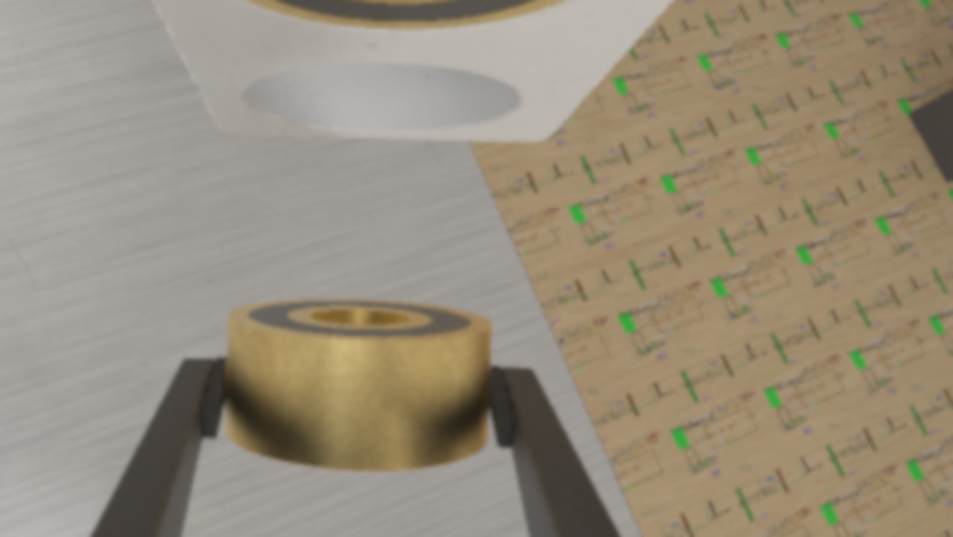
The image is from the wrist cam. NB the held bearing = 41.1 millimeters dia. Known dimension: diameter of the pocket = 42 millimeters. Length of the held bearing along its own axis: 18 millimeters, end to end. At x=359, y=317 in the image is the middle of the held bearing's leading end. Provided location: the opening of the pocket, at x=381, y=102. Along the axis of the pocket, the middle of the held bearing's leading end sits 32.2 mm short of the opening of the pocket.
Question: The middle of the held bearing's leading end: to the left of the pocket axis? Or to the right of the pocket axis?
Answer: Left
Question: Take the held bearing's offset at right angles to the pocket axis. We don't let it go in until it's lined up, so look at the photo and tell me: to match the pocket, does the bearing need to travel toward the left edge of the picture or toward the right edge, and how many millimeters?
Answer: Toward the right edge, 2.7 mm
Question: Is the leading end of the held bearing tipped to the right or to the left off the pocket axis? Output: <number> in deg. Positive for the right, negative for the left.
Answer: 1
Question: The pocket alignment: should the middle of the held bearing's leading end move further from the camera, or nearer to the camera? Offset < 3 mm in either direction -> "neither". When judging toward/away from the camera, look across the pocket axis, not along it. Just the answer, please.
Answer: Nearer
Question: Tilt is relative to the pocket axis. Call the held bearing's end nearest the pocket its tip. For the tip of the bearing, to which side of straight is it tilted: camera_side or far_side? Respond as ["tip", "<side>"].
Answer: ["tip", "camera_side"]
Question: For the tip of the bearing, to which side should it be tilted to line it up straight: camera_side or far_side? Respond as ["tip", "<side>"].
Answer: ["tip", "far_side"]
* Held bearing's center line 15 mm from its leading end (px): x=356, y=412
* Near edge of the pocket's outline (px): x=384, y=63
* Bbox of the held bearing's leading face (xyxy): [228, 298, 491, 340]
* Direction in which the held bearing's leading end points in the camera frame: [0.03, -1.00, -0.02]
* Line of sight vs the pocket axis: 76°
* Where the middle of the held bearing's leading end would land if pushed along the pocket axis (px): x=364, y=116
